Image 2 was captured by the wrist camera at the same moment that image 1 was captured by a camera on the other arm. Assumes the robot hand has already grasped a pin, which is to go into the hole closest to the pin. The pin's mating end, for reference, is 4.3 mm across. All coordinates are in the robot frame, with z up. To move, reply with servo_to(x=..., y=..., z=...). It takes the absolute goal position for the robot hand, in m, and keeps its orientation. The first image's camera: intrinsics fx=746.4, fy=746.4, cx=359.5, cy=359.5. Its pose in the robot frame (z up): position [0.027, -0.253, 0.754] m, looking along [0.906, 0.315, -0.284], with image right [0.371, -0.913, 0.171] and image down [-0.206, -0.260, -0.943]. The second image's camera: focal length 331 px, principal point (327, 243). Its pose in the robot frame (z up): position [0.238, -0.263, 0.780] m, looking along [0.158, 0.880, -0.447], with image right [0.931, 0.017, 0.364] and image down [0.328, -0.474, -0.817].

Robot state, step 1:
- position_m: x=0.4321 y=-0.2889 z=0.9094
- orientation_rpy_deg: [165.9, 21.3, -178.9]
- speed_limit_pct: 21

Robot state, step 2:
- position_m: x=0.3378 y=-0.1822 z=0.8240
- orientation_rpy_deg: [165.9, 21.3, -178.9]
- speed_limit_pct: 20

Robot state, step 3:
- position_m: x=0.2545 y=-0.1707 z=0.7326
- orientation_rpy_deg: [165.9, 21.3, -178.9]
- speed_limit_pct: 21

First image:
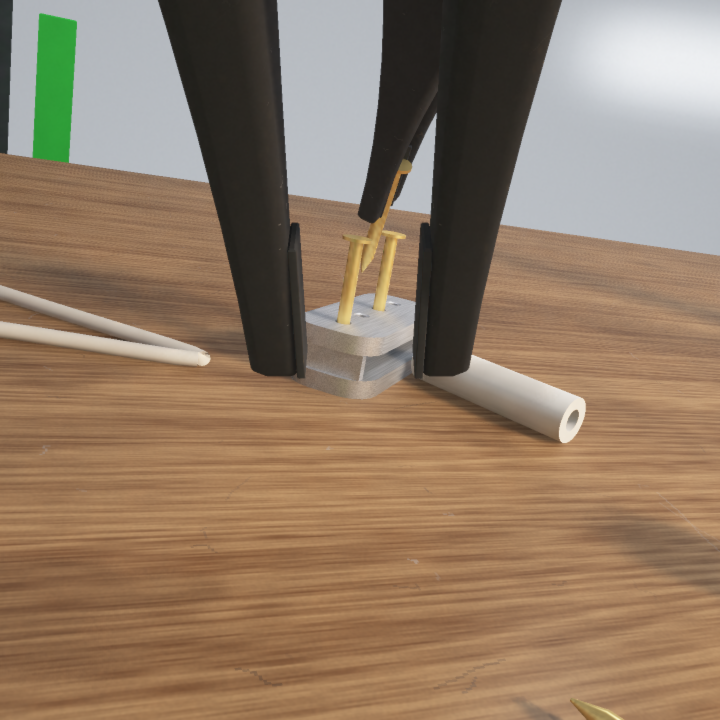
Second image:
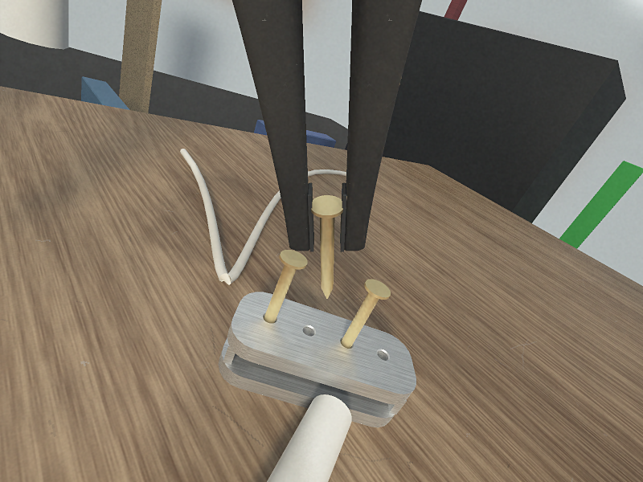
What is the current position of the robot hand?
x=0.2545 y=-0.1707 z=0.7326

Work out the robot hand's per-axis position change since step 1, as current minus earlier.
x=-0.1776 y=0.1182 z=-0.1768

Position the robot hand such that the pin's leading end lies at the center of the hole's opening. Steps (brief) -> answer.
Now at x=0.2545 y=-0.1707 z=0.7326
Move by x=-0.0016 y=-0.0033 z=-0.0143
x: 0.2545 - 0.0016 = 0.2529
y: -0.1707 - 0.0033 = -0.1740
z: 0.7326 - 0.0143 = 0.7183
So: servo_to(x=0.2529, y=-0.1740, z=0.7183)
